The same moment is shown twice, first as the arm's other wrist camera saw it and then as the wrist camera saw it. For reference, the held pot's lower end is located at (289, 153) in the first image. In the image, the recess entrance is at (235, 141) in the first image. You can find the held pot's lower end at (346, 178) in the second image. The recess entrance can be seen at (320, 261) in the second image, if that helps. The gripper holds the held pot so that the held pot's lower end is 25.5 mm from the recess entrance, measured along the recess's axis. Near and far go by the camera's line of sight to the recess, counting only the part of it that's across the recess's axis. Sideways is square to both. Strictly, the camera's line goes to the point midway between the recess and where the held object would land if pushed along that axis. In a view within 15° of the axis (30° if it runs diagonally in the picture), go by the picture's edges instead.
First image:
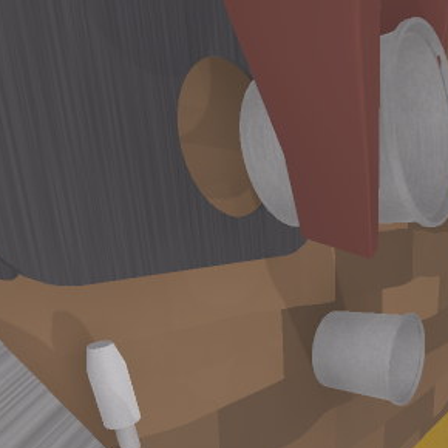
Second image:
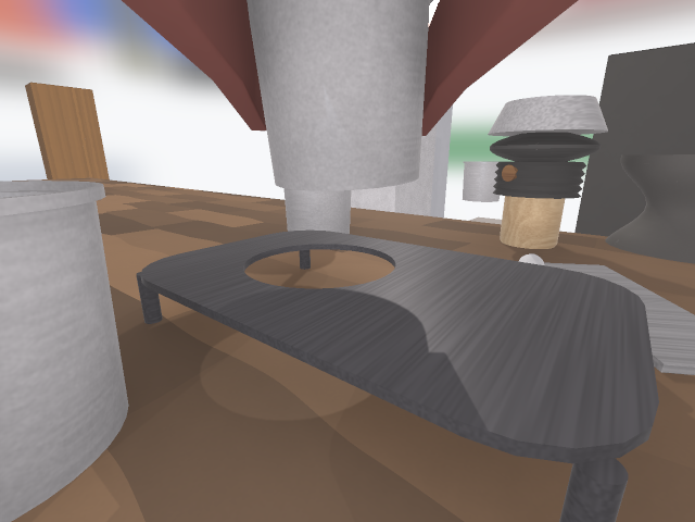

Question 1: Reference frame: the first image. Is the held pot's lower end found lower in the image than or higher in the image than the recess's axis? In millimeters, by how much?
lower, 4.1 mm
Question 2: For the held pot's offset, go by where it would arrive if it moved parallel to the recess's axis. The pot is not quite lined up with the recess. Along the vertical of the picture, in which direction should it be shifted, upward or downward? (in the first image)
Upward
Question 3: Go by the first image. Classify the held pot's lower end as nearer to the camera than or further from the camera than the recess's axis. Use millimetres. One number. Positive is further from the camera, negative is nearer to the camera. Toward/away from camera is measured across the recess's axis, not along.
-7.2
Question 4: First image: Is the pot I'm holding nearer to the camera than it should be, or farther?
It's nearer than it should be.
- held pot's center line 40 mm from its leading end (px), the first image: (414, 132)
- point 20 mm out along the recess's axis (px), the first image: (286, 138)
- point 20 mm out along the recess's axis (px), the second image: (319, 197)
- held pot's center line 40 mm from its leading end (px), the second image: (339, 17)
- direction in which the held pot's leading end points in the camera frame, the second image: [0.05, 0.93, 0.36]
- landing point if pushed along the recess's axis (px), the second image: (346, 261)
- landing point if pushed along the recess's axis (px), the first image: (222, 156)
